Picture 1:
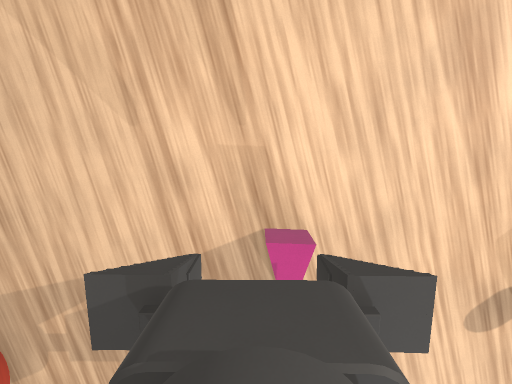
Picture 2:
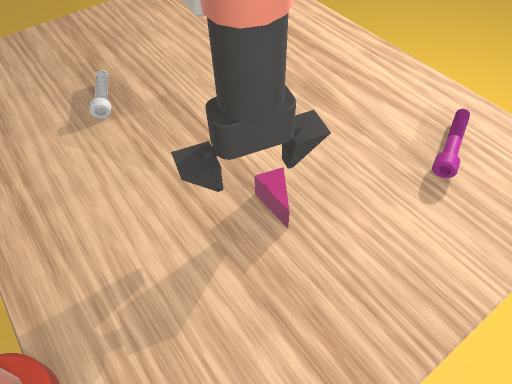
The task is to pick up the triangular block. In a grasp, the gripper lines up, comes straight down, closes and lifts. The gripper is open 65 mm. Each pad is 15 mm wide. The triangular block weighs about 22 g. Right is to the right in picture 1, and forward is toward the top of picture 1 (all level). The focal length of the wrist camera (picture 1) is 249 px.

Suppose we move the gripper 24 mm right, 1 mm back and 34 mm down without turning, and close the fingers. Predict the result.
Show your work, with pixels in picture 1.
Open fingertips: [247, 246] and [340, 247]
Their height above the table: 11 mm
Way in: clear.
The fingers overlap it by 20 mm from their tips.
Width at the pads: 29 mm
Once gripped, the pads press on it about 15° from head-on.
Weight: about 22 g
Center of mass: [286, 260], 8 mm horizontally from the middle of where it's gripped
The pads can hold that.
Answer: It's held firmly, and lifts cleanly.

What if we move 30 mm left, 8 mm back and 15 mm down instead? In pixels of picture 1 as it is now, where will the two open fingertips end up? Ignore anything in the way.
[159, 267] and [262, 268]

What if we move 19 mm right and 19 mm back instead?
[235, 296] and [348, 297]

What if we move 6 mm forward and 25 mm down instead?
[209, 240] and [308, 240]

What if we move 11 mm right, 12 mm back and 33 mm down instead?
[228, 260] and [321, 261]
